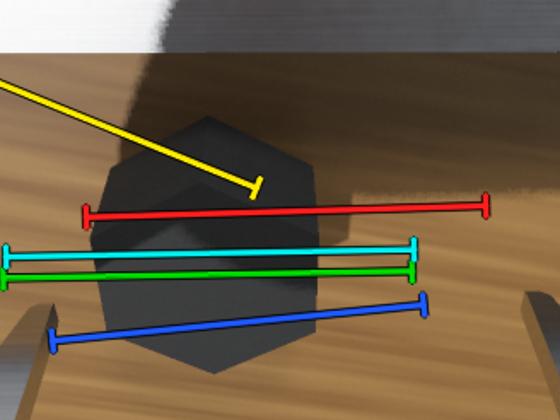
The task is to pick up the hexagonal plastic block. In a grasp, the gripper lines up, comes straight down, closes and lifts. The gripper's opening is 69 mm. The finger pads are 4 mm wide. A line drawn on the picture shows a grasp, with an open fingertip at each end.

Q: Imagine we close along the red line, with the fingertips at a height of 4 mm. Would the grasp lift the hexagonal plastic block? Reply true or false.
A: true
